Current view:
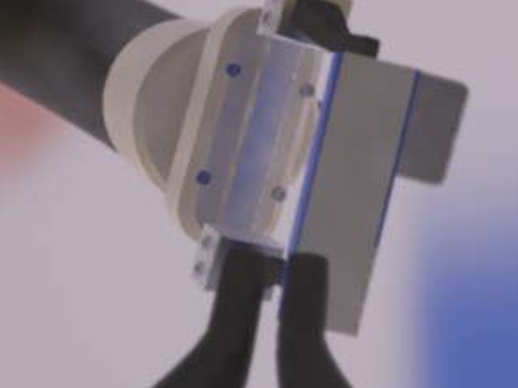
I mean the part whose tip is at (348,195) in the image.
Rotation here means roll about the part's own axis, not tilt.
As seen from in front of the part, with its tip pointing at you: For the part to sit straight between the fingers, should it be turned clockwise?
Yes

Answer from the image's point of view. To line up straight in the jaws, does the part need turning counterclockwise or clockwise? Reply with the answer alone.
Clockwise

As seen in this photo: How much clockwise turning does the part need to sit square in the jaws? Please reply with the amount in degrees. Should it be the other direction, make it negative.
+2.2
